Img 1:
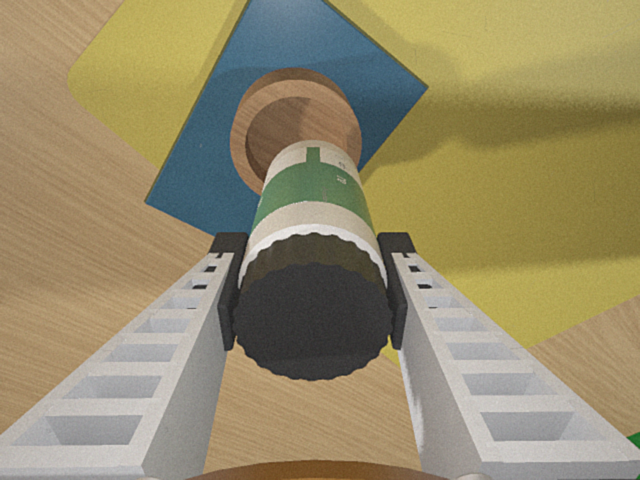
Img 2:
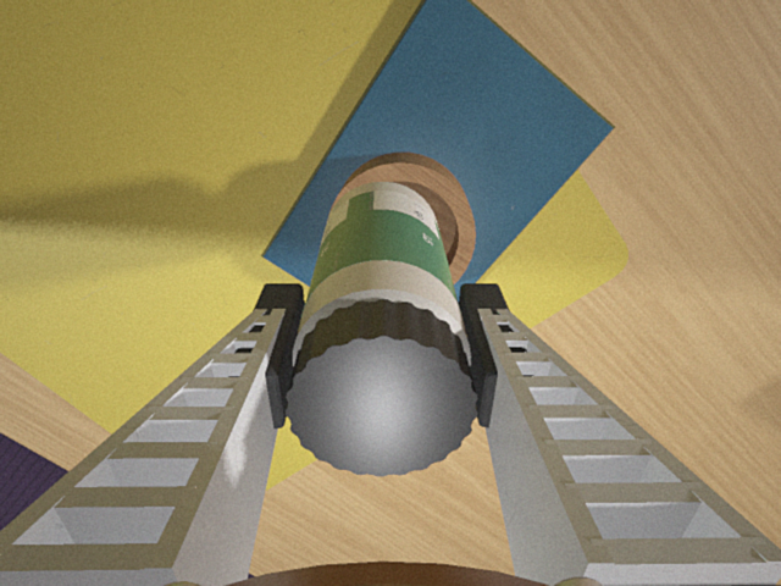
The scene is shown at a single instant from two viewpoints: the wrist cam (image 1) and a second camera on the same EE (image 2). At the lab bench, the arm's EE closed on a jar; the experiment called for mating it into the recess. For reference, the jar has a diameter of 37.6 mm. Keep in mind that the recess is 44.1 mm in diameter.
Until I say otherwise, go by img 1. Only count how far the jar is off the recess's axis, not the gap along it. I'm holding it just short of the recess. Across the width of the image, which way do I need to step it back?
To the left.

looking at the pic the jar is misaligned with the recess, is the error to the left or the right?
to the right

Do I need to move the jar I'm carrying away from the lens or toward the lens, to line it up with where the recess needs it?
I need to move it toward the lens.

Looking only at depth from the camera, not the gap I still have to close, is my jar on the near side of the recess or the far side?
It's on the far side.

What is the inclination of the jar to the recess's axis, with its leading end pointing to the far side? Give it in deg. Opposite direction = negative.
5

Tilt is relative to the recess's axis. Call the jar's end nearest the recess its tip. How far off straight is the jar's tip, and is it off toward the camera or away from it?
5°, away from the camera

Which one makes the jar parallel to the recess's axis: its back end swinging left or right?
right

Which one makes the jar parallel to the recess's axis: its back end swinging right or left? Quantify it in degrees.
3 degrees right
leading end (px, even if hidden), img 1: [312, 184]
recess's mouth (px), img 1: [296, 149]
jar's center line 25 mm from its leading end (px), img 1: [313, 211]
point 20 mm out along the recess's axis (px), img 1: [298, 168]
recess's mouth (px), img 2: [400, 239]
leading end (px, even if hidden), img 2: [381, 234]
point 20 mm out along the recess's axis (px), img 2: [398, 259]
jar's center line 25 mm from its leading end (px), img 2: [381, 269]
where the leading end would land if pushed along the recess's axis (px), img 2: [384, 218]
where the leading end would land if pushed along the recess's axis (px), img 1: [310, 165]

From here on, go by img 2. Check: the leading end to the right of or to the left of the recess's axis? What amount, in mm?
7 mm left

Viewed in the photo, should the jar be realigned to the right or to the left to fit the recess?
Right

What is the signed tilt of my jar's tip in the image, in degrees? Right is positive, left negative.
-4°

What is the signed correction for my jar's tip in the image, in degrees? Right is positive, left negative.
4°
